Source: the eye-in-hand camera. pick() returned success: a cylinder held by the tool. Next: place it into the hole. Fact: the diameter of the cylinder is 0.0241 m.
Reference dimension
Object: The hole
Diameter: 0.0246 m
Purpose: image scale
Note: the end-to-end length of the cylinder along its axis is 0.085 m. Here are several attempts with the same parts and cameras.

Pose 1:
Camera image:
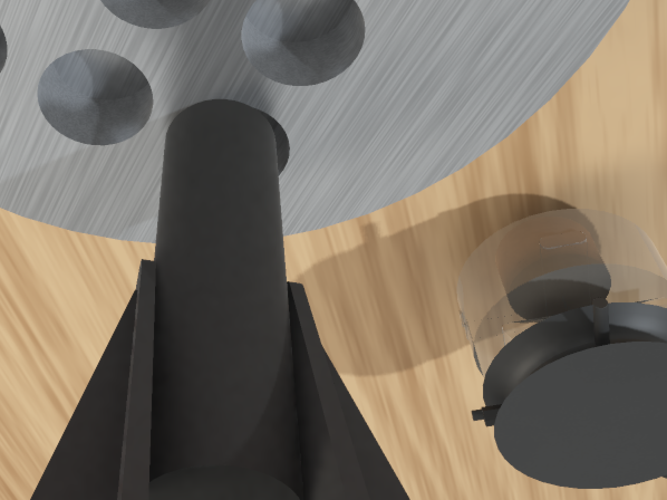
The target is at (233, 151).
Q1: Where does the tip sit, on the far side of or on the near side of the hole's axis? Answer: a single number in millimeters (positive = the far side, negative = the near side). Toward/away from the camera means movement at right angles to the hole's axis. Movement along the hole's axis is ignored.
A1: -1.8
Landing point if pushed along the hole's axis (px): (220, 144)
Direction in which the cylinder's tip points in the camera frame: [0.03, -0.56, 0.83]
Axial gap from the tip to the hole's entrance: 0.1 mm

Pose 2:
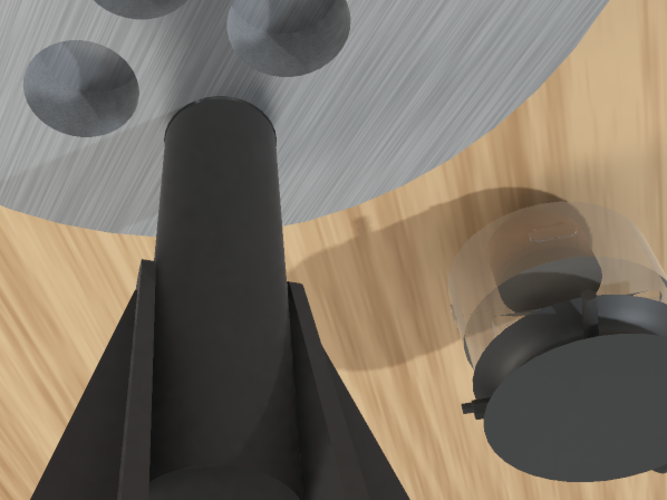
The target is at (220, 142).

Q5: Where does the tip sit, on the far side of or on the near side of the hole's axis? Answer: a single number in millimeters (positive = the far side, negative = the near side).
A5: 0.0
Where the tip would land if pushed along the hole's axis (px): (220, 142)
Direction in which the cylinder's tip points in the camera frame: [0.03, -0.56, 0.83]
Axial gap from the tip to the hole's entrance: 0.8 mm

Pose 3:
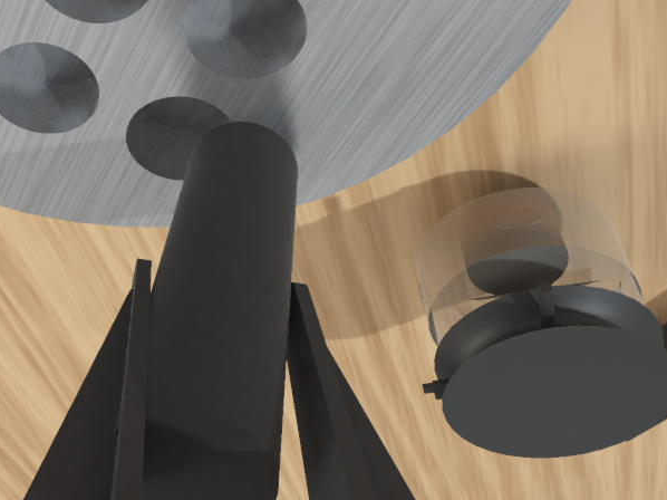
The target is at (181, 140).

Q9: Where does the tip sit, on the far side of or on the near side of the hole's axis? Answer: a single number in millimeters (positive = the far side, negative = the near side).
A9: 5.5
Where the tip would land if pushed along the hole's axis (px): (243, 160)
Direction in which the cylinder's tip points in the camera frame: [0.14, -0.41, 0.90]
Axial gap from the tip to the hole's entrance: 3.2 mm

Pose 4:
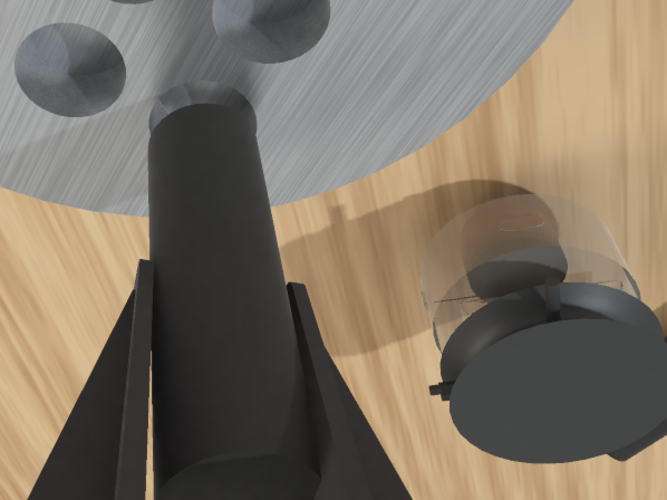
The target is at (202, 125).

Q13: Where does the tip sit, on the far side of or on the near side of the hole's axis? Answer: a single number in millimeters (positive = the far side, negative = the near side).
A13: 0.0
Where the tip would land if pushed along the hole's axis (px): (203, 126)
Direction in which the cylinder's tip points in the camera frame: [-0.05, -0.53, 0.85]
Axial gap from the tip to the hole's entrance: 8.9 mm

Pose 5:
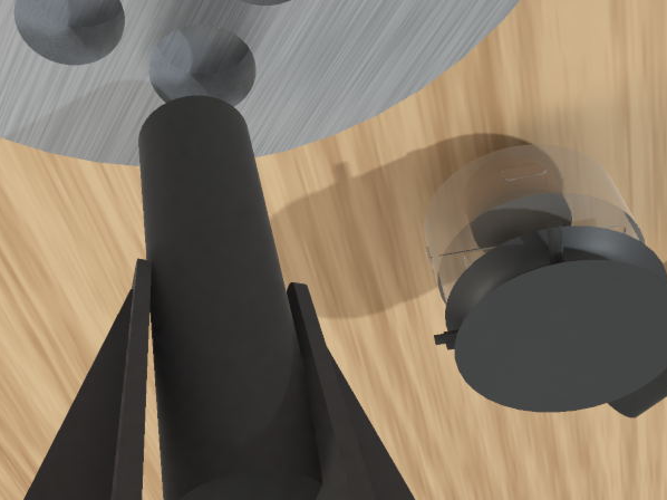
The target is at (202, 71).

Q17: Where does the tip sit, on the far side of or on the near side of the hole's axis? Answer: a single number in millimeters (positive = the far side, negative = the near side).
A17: 6.8
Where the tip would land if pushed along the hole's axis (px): (195, 95)
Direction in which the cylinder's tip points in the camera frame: [-0.09, -0.58, 0.81]
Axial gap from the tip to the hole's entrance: 17.3 mm

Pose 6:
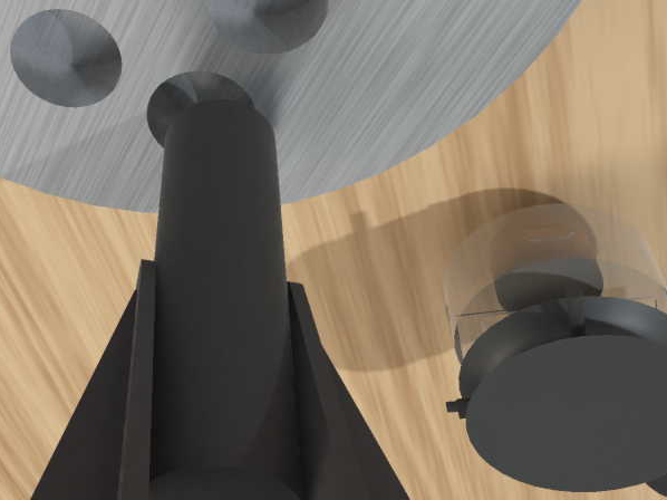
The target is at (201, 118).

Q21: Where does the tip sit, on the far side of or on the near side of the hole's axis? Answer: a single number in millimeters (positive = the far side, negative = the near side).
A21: 2.6
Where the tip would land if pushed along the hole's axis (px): (222, 131)
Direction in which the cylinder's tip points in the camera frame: [0.03, -0.56, 0.83]
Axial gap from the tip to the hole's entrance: 4.9 mm

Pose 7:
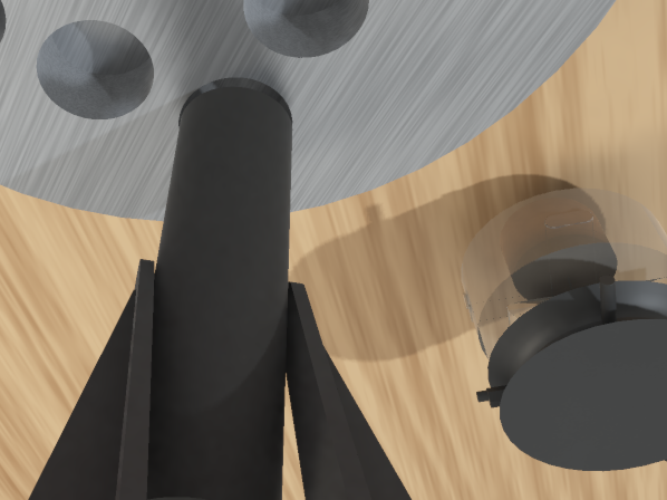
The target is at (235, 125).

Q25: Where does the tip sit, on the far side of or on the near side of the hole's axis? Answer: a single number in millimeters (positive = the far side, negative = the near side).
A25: -0.1
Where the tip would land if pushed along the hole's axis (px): (235, 124)
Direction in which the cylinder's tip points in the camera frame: [0.11, -0.65, 0.75]
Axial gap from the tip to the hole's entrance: 1.8 mm

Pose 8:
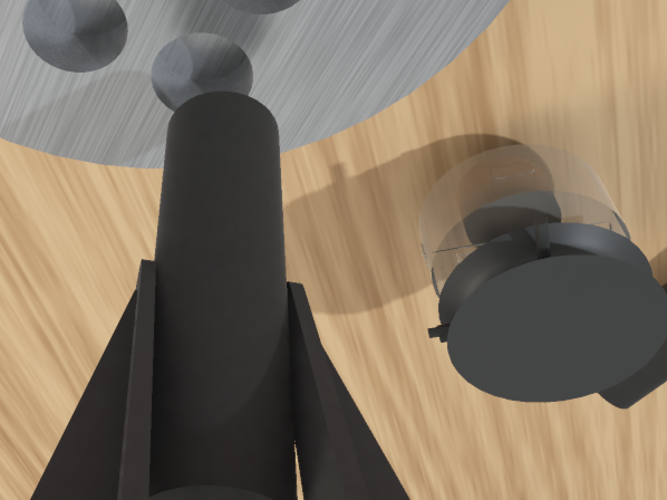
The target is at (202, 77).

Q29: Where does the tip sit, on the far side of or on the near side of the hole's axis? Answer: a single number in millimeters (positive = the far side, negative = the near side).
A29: -1.2
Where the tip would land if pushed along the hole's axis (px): (223, 73)
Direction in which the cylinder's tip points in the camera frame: [0.05, -0.62, 0.79]
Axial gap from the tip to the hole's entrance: 24.8 mm
